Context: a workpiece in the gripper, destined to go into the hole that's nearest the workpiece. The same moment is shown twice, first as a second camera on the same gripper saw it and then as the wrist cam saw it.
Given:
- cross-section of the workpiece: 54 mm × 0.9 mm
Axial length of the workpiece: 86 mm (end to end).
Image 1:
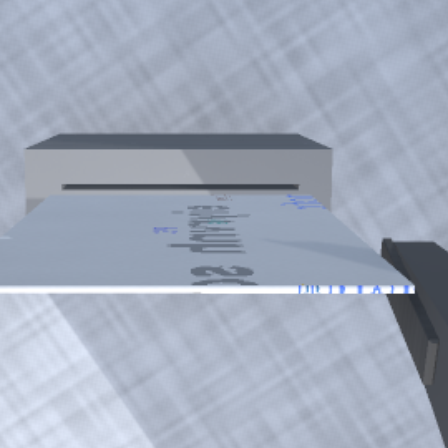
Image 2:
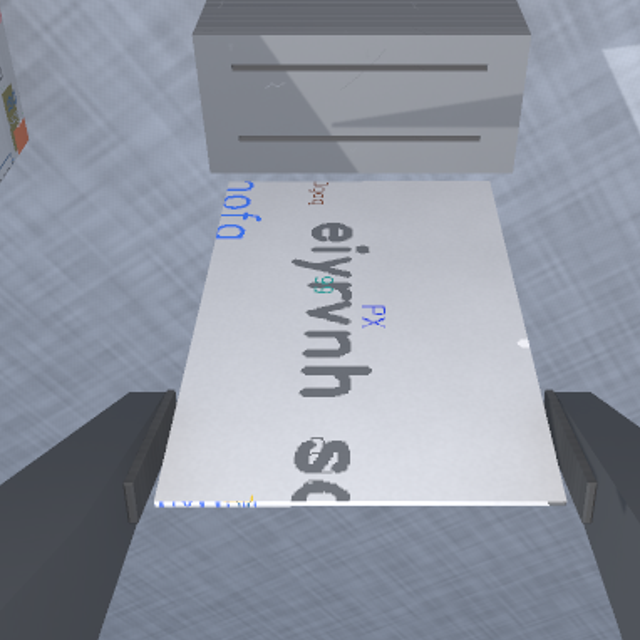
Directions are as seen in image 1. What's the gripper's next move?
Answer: It's lined up and straight, so slide it straight in.
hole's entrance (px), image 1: (180, 186)
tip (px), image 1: (180, 196)
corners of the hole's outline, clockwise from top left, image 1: (65, 183), (294, 183), (294, 189), (65, 189)
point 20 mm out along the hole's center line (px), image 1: (180, 197)
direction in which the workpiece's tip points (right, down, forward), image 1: [0.00, -0.16, 0.99]
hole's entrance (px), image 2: (359, 138)
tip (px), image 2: (359, 182)
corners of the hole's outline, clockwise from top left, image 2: (242, 135), (476, 135), (475, 141), (243, 141)
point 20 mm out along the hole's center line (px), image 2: (359, 181)
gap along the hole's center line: 20.1 mm
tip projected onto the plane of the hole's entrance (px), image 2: (359, 139)
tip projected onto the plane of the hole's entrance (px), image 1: (180, 186)

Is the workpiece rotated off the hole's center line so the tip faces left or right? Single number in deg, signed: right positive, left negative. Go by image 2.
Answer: 0
